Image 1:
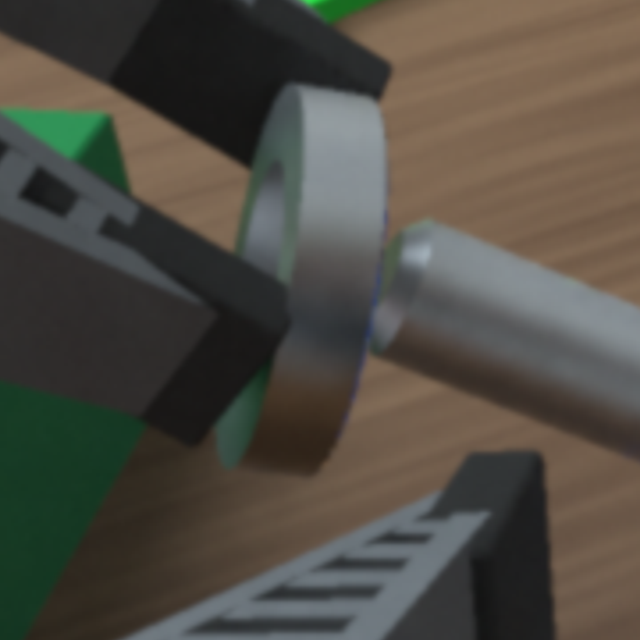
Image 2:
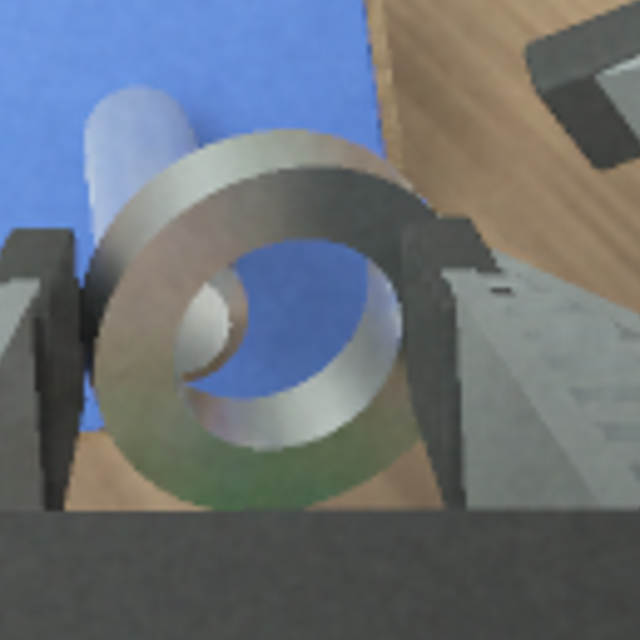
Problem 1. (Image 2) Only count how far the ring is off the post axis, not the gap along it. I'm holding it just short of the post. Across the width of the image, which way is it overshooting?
To the right.
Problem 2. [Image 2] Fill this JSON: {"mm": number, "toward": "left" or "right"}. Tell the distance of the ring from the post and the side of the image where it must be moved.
{"mm": 7.8, "toward": "left"}
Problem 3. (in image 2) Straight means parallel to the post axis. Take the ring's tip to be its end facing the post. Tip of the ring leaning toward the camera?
Yes
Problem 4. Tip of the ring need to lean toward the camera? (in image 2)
No
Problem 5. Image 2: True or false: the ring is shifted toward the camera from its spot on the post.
True
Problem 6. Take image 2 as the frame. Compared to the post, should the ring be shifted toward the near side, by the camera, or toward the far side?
Toward the far side, 2.5 mm.
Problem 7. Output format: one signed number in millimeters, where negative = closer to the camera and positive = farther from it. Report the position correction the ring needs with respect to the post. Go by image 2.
2.5
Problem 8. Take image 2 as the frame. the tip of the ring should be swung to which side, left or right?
right
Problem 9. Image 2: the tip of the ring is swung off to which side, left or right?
left
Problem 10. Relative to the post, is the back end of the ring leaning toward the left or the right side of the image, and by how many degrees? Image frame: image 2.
Toward the right side, 8 degrees
